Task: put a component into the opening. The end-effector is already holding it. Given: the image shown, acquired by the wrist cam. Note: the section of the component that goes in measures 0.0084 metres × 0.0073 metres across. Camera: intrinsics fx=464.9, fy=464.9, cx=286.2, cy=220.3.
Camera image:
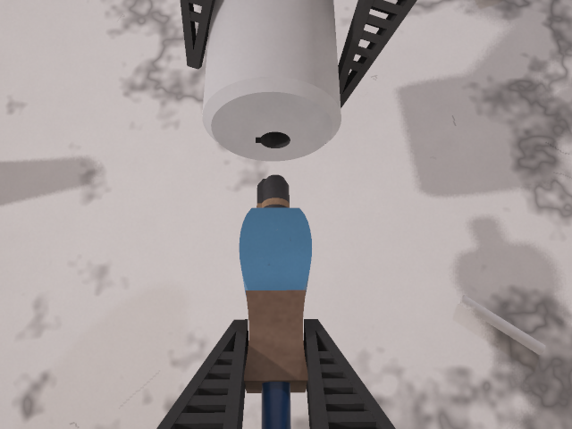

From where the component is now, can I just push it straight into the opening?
Not yet. Tilt the component's rear end 6° away from the camera, pivoting on its tip. Shift the component 2.2 mm towards the camera. Then push it straight in.

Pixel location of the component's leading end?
(275, 179)

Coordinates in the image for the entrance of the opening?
(275, 140)

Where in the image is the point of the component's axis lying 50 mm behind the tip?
(276, 373)

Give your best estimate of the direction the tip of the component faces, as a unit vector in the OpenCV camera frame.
[-0.01, -0.87, 0.49]

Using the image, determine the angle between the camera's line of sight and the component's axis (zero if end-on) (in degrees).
56°

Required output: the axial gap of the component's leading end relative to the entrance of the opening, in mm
11.0 mm

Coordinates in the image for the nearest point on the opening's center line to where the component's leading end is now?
(275, 175)

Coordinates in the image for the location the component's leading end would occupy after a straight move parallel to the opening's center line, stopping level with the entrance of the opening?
(275, 144)

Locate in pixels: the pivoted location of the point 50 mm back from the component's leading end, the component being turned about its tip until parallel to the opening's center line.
(275, 376)
